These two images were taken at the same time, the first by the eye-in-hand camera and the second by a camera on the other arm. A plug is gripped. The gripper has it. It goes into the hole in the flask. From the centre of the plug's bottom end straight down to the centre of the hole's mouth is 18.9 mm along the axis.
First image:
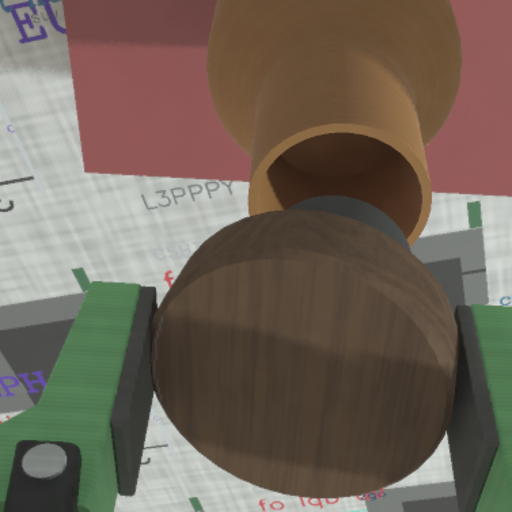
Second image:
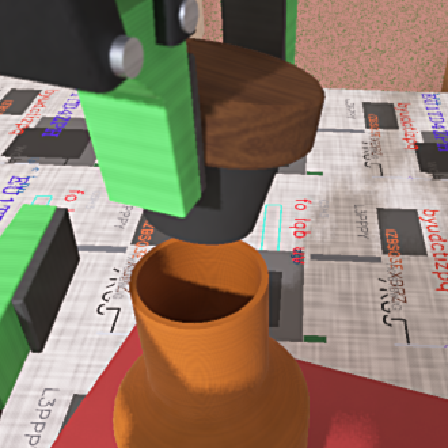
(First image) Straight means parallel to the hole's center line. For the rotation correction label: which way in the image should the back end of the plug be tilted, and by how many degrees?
Right, 11°
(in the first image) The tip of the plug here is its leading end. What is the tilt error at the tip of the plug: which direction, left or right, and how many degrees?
Right, 11°
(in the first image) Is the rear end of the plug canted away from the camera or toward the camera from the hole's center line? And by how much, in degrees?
toward, 9°
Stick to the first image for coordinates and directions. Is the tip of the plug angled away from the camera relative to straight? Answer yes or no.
yes
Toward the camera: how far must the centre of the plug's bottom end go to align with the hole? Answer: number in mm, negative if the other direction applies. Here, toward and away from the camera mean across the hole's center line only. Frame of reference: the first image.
-1.5
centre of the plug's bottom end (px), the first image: (337, 264)
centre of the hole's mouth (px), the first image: (339, 205)
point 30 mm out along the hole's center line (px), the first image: (344, 315)
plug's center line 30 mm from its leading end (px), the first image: (299, 373)
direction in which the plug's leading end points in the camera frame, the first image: [0.21, -0.54, 0.81]
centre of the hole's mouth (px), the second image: (199, 276)
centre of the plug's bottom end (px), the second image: (200, 214)
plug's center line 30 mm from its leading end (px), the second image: (220, 84)
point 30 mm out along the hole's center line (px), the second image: (188, 173)
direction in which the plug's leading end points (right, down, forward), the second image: [-0.21, 0.85, 0.49]
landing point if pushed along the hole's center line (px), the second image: (206, 275)
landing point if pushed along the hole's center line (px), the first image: (335, 198)
